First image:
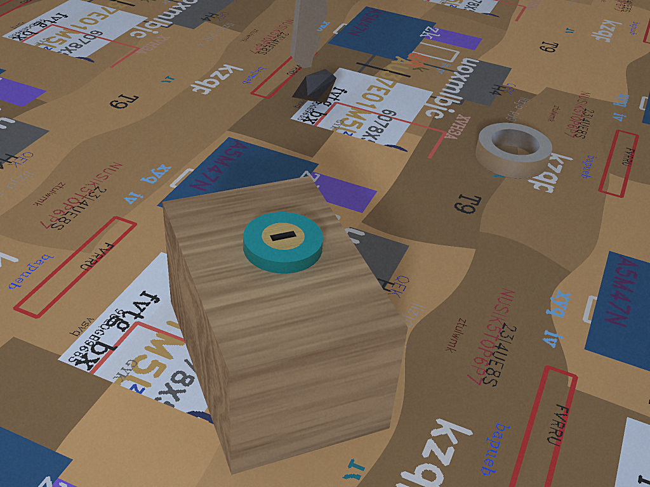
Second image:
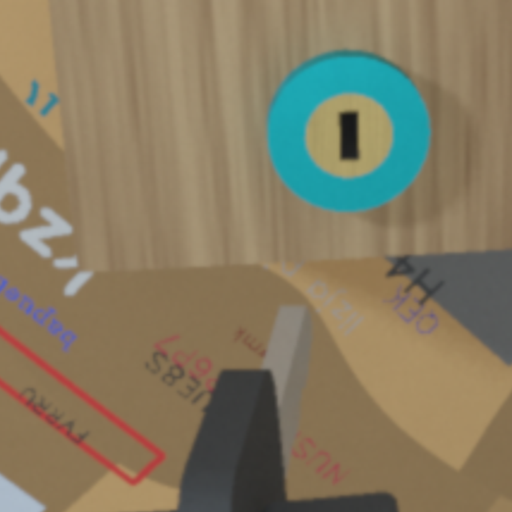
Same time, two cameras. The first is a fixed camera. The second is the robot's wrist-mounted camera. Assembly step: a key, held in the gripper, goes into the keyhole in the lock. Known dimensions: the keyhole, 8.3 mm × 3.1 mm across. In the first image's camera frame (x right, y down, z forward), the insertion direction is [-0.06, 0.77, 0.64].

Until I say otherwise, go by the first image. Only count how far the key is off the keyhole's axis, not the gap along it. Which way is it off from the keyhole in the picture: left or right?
Right
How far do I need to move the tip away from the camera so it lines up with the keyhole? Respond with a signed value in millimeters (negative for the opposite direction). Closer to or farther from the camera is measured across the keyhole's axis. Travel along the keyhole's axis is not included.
10.3
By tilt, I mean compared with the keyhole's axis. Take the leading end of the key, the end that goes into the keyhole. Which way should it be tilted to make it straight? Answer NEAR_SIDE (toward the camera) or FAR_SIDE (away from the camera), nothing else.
NEAR_SIDE
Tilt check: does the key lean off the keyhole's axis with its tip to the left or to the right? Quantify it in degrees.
3 deg left
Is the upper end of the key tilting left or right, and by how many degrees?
Right, 3 degrees
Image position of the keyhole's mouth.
[283, 236]
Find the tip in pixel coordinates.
[305, 64]
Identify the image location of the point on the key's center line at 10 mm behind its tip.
[309, 31]
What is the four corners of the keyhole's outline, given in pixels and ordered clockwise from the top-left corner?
[269, 235], [293, 230], [296, 236], [272, 241]
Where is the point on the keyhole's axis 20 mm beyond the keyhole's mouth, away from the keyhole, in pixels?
[285, 186]
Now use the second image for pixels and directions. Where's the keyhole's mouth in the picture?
[349, 135]
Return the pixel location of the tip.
[299, 327]
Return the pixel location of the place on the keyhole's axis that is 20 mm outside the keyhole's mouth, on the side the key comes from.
[361, 177]
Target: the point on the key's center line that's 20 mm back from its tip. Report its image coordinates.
[274, 420]
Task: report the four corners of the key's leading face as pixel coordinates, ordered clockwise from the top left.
[285, 317], [311, 317], [312, 336], [287, 337]
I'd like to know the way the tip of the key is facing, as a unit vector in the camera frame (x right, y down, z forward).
[0.19, -0.35, 0.92]
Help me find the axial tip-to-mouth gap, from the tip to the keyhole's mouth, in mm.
66.8
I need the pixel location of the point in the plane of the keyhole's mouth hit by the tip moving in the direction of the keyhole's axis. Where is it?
[279, 140]
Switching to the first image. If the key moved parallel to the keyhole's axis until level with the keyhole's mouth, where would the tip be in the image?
[295, 257]
